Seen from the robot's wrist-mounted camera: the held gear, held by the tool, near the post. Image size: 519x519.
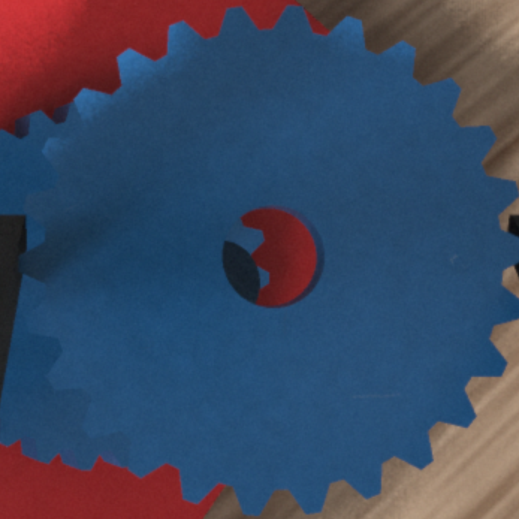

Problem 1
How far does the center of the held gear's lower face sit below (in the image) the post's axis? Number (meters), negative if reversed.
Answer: -0.0027

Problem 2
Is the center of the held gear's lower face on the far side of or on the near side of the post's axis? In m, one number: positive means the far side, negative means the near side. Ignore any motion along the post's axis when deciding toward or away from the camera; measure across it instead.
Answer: 0.0008

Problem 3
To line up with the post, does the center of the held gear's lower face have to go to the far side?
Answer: no

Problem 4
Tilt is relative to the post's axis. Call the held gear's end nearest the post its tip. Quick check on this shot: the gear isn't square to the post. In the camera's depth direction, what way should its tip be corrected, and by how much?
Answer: Toward the camera, 21°

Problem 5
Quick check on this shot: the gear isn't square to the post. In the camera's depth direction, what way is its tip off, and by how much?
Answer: Away from the camera, 21°
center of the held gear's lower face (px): (267, 257)
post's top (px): (221, 283)
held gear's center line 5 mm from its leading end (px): (271, 256)
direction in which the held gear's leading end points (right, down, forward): [0.00, 0.09, 1.00]
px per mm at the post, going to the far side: 8.4
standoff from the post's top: 0.0106 m
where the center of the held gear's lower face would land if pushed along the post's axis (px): (227, 258)
